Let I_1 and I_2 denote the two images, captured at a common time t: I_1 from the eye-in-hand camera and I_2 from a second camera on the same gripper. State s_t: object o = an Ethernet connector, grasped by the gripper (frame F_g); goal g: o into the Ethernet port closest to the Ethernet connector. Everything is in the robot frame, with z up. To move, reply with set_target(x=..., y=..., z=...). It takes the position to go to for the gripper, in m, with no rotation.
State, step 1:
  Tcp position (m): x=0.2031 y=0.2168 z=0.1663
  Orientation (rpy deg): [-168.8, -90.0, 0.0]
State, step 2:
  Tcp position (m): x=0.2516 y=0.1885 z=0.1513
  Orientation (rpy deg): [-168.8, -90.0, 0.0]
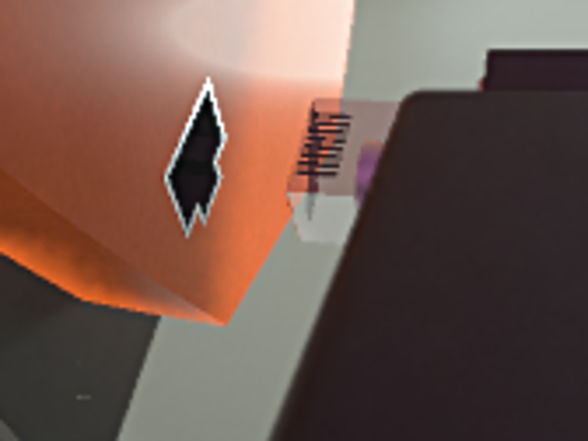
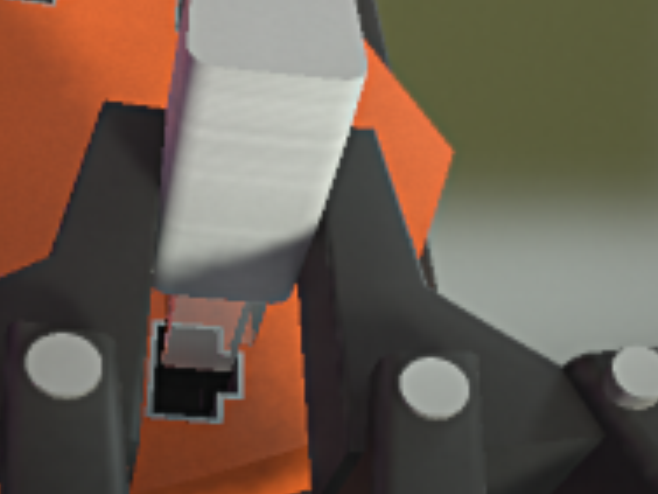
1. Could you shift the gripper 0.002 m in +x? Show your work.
Now at x=0.2516 y=0.1885 z=0.1513
Move by x=0.0020 y=0.0000 z=0.0000
x: 0.2516 + 0.0020 = 0.2536
y: 0.1885 + 0.0000 = 0.1885
z: 0.1513 + 0.0000 = 0.1513
=> set_target(x=0.2536, y=0.1885, z=0.1513)
